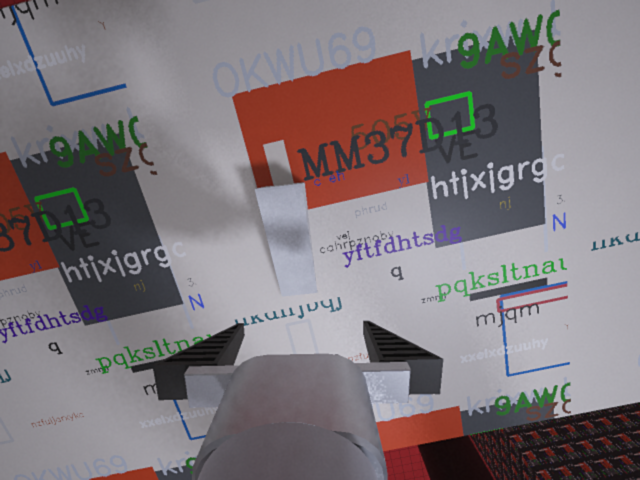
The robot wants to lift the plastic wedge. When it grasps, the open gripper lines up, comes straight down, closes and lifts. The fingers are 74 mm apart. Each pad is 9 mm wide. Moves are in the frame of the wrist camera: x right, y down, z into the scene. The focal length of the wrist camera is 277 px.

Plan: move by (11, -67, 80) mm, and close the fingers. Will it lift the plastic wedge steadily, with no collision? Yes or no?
No

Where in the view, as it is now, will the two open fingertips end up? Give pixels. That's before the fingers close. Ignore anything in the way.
(280, 227) and (361, 225)

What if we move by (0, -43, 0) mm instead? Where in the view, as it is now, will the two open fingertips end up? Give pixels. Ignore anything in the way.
(244, 259) and (362, 257)

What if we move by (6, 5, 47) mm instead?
(268, 316) and (361, 314)

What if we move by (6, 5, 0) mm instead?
(253, 336) and (371, 334)

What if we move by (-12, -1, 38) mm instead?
(242, 312) and (340, 310)

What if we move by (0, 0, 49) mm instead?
(261, 309) and (353, 307)

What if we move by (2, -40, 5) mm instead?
(249, 264) and (364, 262)

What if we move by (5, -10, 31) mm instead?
(262, 301) and (363, 299)

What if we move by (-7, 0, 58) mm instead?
(255, 306) and (343, 305)
